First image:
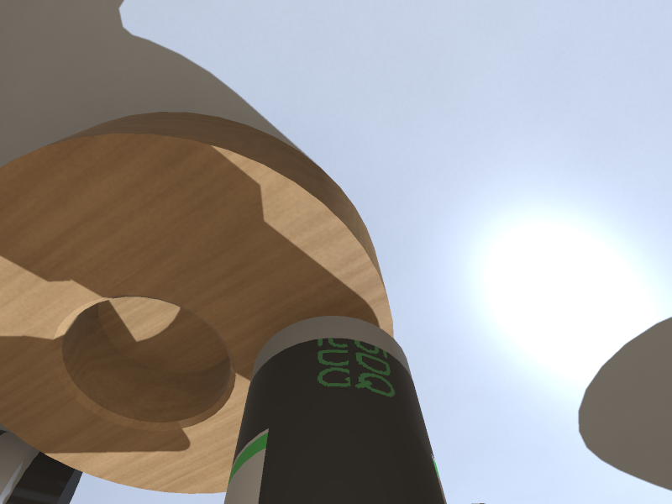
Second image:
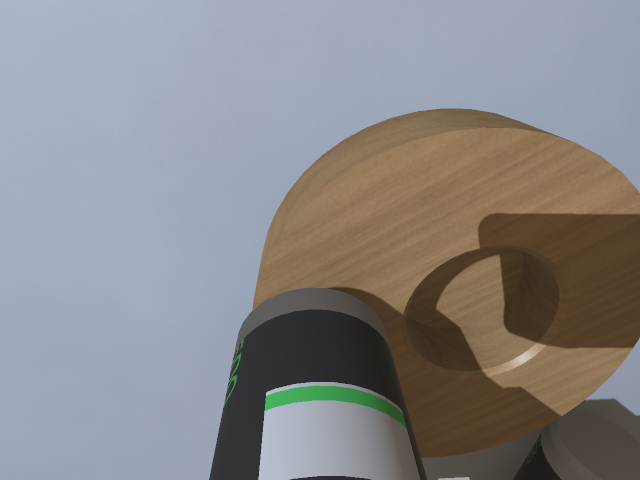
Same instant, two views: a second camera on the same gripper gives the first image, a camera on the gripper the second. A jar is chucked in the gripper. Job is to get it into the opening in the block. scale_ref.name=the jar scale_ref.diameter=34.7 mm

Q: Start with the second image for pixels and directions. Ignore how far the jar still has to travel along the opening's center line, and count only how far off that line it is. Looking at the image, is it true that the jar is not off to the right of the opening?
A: Yes
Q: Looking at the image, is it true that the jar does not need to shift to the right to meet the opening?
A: No
